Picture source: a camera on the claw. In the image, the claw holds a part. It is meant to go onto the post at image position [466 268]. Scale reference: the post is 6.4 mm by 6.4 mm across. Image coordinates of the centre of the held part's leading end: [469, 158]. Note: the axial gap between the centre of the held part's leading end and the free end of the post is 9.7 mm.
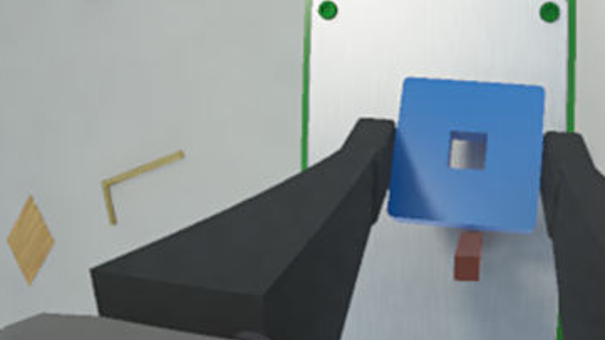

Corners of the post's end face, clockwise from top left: [454, 255], [479, 256], [479, 281], [453, 280]
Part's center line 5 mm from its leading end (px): [468, 153]
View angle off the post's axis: 14°
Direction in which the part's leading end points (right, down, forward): [0.10, 0.27, 0.96]
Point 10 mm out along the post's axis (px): [464, 278]
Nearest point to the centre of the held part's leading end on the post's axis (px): [464, 278]
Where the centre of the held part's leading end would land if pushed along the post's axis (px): [471, 156]

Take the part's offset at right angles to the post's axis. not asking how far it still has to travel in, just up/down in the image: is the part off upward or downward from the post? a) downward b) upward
b

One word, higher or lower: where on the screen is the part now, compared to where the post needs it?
higher

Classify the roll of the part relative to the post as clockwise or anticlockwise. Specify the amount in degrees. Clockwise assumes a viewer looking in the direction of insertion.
Clockwise, 3°

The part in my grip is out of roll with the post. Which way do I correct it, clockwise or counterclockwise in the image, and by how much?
Counterclockwise, by 3°.

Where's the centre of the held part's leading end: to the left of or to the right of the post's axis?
Right

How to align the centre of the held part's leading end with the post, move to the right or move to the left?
Left

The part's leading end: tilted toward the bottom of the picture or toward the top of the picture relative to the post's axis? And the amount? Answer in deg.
Down, 17°

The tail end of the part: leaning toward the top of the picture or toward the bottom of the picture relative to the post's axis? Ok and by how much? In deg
Up, 17°
